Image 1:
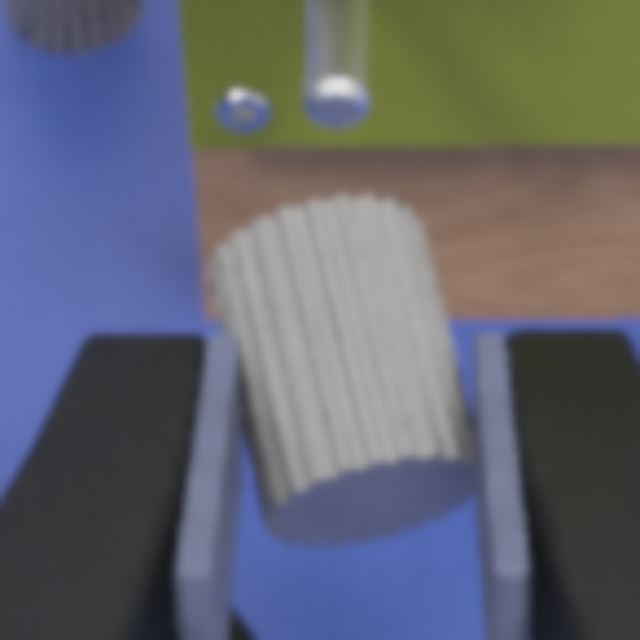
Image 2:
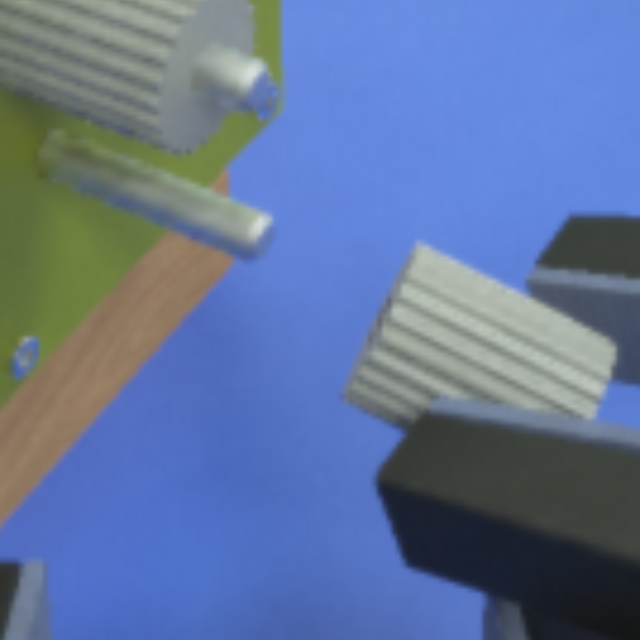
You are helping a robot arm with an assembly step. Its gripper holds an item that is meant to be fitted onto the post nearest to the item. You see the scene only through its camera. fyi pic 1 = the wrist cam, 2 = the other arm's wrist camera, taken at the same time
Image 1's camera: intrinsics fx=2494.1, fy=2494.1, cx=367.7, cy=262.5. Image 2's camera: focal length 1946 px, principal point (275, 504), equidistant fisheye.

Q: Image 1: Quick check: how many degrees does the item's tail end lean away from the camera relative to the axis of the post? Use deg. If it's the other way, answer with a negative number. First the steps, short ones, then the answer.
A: If it were straight, the item would be seen about 43° from end-on
It's seen about 64° from end-on
Its tail end leans 64 - 43 = 21° further from the camera, so its leading end points nearer to the camera
Answer: 21
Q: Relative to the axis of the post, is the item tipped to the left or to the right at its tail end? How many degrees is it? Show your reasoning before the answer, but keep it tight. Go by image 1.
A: Leading end at (315, 250)
20 mm back along its center line: (372, 486)
If it were straight, that would be at (311, 440)
The difference has a component of 63.1 px to the right
At about 13.7 px/mm, that's 63.1 / 13.7 = 4.6 mm
Its tail end leans asin(4.6 / 20) = 13° that way, so its leading end points to the left
Answer: Right, 13°
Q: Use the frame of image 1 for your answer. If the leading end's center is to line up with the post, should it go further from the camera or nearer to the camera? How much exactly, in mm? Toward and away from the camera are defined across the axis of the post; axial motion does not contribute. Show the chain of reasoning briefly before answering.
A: Image 1: leading end at (315, 250), post at (337, 110)
Image 2: leading end at (379, 321), post at (265, 241)
Let g be the gap along the axis, d the offset away from image 1's camera, and s the offset to the right in image 1
s ≈ -1.5 mm
In image 1 it looks 10.9 mm out along the axis: 0.64 g + 0.77 d = 10.9
In image 2 it looks 13.1 mm out along the axis: 0.91 g + 0.29 d + 0.28 s = 13.1
Solving: g = 14.1 mm, d = 2.5 mm
Answer: Nearer, 2.5 mm
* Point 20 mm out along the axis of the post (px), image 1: (334, 280)
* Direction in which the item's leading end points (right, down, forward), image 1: [-0.22, -0.88, 0.43]
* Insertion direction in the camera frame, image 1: [0.00, -0.69, 0.73]
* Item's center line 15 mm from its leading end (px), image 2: (517, 390)
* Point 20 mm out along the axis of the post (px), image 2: (443, 316)
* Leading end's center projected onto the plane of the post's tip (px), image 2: (257, 269)
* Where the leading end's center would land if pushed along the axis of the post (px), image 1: (317, 133)
